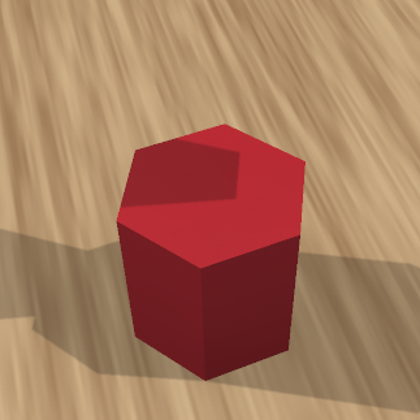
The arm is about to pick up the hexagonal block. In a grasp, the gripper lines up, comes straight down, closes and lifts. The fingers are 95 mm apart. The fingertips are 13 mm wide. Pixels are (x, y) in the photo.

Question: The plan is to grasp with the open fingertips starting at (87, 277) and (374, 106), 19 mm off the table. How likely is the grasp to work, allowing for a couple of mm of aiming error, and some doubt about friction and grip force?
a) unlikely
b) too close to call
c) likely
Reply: b
